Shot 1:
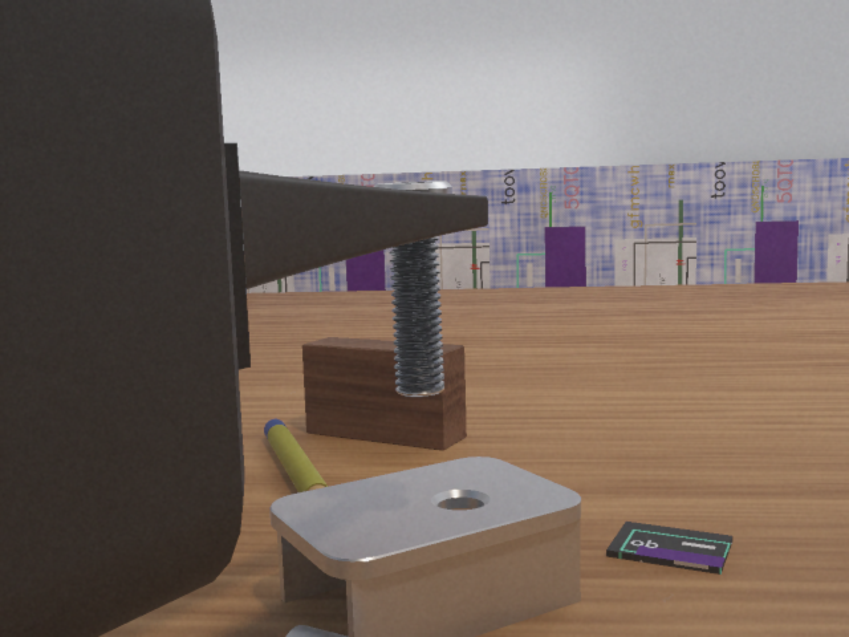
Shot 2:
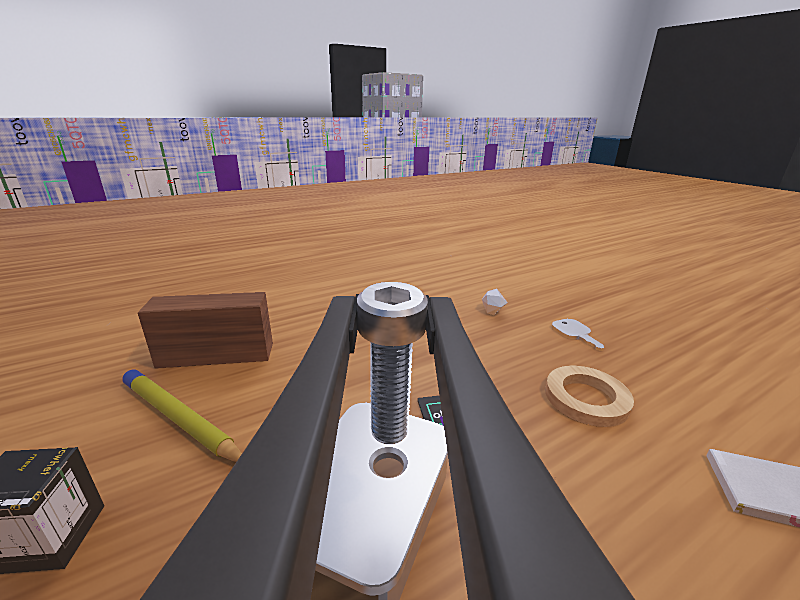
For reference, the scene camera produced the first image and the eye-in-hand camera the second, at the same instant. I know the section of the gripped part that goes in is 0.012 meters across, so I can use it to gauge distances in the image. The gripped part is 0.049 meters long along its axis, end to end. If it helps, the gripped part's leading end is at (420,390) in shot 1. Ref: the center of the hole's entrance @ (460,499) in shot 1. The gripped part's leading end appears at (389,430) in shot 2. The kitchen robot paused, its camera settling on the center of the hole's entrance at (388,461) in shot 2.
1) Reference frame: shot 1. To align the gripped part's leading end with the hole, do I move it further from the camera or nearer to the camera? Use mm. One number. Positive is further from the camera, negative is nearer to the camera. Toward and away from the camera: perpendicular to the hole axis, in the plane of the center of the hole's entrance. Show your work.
Shot 1: lower end at (420,390), hole at (460,499)
Shot 2: lower end at (389,430), hole at (388,461)
Let g be the gap along the axis, d the offset away from shot 1's camera, and s the offset to the right in shot 1
s ≈ -9.2 mm
In shot 1 it looks 25.5 mm out along the axis: 0.94 g + 0.34 d + 0.01 s = 25.5
In shot 2 it looks 0.3 mm across the axis (right is positive): -0.57 d + 0.82 s = 0.3
Solving: g = 32.2 mm, d = -13.8 mm
Answer: +13.8

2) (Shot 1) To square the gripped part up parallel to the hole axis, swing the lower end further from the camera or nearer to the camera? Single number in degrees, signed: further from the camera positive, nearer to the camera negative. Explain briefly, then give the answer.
If it were straight, the gripped part would be seen about 77° from end-on
It's seen about 75° from end-on
Its top leans 77 - 75 = 2° nearer to the camera, so its lower end points further from the camera
Answer: -2

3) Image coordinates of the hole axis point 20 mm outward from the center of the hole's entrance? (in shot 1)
(458,424)

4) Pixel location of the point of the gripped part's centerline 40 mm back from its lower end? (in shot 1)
(412,221)

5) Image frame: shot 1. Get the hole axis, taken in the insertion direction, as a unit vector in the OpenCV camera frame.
[0.03, 0.99, 0.14]

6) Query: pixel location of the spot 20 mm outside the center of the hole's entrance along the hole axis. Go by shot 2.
(388,423)

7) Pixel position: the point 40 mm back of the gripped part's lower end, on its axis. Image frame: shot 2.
(391,323)

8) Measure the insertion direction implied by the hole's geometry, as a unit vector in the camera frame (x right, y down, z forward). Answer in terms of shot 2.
[-0.02, 0.90, 0.44]

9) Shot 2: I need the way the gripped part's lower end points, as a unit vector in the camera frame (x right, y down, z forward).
[-0.03, 0.88, 0.47]

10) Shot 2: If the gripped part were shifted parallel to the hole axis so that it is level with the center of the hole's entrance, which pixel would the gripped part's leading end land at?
(388,499)

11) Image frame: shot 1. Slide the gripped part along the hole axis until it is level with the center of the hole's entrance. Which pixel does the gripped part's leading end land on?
(424,520)

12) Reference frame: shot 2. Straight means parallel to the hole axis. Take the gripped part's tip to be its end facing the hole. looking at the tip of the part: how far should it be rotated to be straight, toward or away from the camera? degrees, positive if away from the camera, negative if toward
-2°
